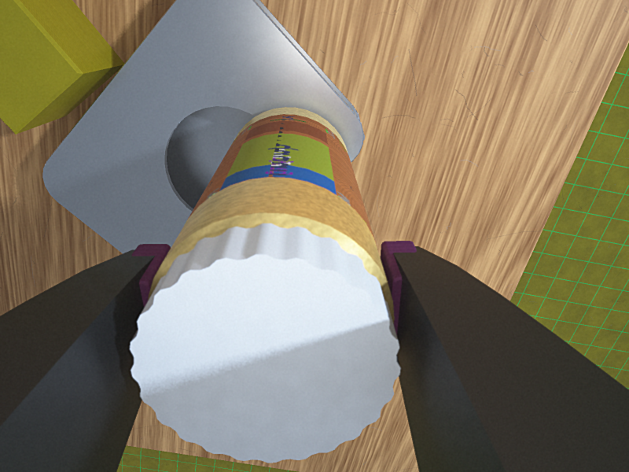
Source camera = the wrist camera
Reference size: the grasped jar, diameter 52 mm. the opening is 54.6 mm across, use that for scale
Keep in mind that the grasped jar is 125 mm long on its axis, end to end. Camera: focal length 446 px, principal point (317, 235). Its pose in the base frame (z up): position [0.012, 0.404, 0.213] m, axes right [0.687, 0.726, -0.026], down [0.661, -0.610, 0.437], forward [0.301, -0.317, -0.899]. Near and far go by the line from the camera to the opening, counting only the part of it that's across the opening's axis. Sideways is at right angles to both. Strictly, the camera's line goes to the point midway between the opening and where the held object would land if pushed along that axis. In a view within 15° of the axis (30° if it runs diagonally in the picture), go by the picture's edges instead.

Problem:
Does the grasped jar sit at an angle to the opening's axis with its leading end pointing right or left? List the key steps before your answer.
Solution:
Leading end at (289, 167)
50 mm back along its center line: (284, 212)
If it were straight, that would be at (277, 211)
The difference has a component of 6.6 px right
At about 2.98 px/mm, that's 6.6 / 2.98 = 2.2 mm
Its rear end leans asin(2.2 / 50) = 3° that way, so its leading end points left
Final answer: left
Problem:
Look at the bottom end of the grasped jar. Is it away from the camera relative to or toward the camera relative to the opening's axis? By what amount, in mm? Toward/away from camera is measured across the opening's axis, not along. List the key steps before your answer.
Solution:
Leading end at (289, 167), opening at (225, 169)
Gap along the axis ≈ 2.5 mm
Pushed straight in, it lands at (290, 165)
Its miss has a component of 32.1 px toward the camera
Scale that way ≈ 2.13 px/mm
Offset = 32.1 / 2.13 = 15.1 mm
Final answer: toward, 15.1 mm
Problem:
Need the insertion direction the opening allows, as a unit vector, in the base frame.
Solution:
[0.00, 0.00, -1.00]
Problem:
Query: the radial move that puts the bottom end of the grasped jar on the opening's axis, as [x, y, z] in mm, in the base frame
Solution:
[-18.4, -22.1, 0.0]
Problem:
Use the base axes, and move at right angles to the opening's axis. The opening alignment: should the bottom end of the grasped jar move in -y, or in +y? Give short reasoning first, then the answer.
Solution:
Move right ≈ -24.5 mm, along [0.95, 0.32, 0.00]
Move away from the camera ≈ 15.1 mm, along [0.32, -0.95, 0.00]
y: -24.5 × 0.32 + 15.1 × -0.95 = -22.2 mm
Final answer: -y
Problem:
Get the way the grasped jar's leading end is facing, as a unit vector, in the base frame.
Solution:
[-0.04, -0.03, -1.00]
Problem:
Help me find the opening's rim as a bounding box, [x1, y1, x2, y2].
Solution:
[164, 106, 286, 224]
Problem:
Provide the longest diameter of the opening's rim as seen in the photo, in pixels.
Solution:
126 px
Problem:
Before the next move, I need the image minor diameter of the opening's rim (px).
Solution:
113 px
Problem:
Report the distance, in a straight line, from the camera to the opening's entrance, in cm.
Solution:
20.5 cm
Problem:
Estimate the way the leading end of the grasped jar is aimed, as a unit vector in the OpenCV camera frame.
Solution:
[-0.02, -0.44, 0.90]
